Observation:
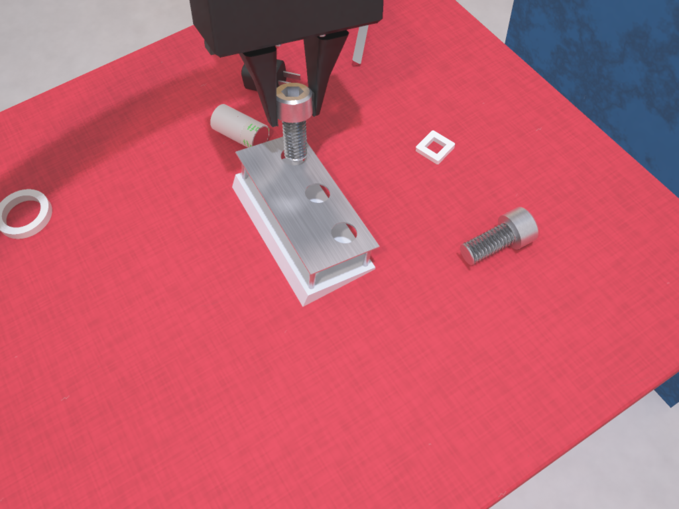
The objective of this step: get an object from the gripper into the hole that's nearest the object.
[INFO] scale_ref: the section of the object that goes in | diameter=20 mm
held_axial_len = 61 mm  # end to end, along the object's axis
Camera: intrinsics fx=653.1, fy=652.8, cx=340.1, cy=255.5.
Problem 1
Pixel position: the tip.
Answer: (295, 154)
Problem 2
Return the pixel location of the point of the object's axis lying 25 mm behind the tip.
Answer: (294, 129)
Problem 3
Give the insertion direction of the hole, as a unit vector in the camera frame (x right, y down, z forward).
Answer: [-0.10, 0.57, 0.82]
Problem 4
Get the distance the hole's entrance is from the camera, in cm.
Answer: 56.9 cm
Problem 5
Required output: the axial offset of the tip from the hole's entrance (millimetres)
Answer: 5.1 mm
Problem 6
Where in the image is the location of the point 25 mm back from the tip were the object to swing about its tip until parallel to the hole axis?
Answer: (297, 133)
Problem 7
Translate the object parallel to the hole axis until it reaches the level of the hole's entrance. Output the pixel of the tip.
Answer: (295, 158)
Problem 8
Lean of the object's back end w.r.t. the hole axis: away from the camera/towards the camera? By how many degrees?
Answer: Away, 10.3°
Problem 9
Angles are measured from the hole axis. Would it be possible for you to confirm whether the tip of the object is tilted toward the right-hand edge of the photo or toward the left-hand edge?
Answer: It is tilted toward the right-hand edge.
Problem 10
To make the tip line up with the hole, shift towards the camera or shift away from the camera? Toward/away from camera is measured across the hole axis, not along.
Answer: Away
